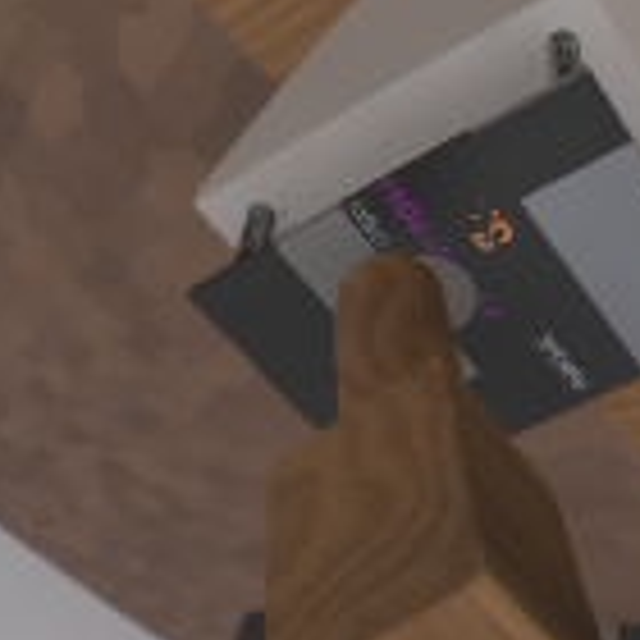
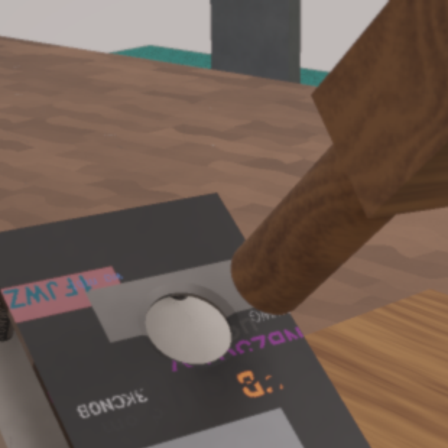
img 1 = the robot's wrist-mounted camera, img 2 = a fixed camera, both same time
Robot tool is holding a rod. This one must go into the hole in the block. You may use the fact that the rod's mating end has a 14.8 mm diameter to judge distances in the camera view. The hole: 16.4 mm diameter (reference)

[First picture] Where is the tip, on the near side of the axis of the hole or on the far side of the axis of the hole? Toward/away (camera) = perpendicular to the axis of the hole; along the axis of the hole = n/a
Near side
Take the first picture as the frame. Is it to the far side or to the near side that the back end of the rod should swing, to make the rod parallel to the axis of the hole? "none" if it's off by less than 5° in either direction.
Far side
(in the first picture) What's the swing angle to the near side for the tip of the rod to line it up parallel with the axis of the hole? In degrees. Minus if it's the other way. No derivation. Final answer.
12
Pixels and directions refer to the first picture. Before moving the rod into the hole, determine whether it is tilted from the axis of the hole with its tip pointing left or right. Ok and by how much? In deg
Left, 6°
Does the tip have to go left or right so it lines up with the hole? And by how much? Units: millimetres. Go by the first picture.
Right, 4.7 mm
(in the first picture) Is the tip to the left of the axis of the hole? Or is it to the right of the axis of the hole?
Left
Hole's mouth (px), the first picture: (422, 304)
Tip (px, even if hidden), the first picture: (389, 298)
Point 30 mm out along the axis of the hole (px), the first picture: (414, 449)
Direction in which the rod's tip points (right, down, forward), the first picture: [-0.21, -0.45, 0.87]
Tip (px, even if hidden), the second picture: (263, 282)
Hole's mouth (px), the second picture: (190, 324)
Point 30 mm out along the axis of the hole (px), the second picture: (233, 214)
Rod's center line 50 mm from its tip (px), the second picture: (421, 121)
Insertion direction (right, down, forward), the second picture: [-0.28, 0.58, 0.76]
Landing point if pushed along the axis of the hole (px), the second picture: (245, 321)
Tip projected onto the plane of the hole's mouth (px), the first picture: (394, 247)
